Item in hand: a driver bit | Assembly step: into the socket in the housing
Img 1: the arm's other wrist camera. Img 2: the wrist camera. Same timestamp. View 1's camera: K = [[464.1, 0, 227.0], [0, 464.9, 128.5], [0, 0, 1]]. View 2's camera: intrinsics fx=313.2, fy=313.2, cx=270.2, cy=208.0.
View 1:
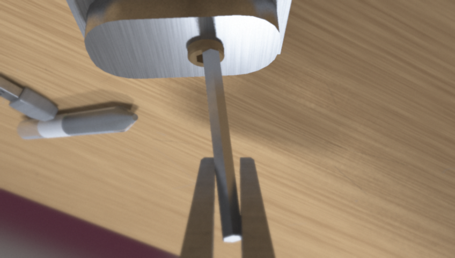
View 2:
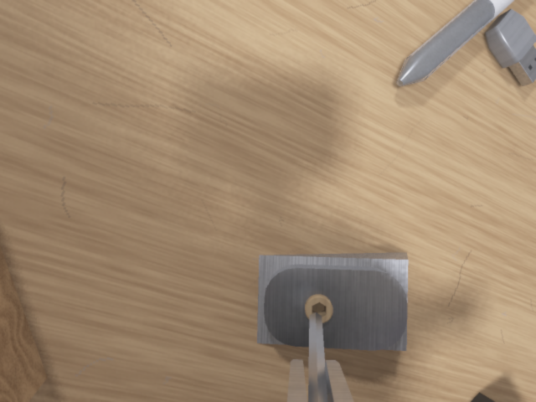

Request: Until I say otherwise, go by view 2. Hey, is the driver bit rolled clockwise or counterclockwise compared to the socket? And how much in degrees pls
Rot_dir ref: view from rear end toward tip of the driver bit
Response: 1° counterclockwise
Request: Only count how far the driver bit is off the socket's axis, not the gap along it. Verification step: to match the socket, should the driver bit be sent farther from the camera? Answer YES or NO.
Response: NO
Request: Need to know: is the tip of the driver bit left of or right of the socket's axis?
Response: Left
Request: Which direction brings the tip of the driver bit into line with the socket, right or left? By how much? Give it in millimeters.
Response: 1.6 mm right
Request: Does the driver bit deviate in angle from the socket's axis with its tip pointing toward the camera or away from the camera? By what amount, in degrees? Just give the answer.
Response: 7° toward
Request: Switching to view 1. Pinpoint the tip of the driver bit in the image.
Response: (210, 54)
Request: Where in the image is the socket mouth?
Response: (206, 58)
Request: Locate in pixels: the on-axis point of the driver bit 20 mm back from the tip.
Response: (220, 133)
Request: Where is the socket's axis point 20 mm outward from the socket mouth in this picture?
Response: (209, 142)
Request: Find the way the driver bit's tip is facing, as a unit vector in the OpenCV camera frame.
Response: [-0.11, -0.85, 0.51]
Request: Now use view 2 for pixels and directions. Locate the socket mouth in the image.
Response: (319, 310)
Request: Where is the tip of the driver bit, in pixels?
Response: (315, 318)
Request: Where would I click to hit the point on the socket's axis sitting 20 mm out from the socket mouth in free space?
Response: (326, 337)
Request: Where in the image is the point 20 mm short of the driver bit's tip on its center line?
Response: (316, 358)
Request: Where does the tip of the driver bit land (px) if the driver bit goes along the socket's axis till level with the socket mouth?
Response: (315, 318)
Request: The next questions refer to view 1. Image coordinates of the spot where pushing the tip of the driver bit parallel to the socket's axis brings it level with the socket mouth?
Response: (210, 52)
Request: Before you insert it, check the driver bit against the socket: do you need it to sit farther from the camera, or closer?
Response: Farther
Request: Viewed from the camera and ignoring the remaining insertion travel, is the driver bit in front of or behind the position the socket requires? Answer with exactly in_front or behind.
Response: in_front
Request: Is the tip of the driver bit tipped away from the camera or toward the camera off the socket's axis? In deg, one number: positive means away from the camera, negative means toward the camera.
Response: +8
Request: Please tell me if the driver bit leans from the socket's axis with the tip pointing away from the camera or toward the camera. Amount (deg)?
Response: 8° away
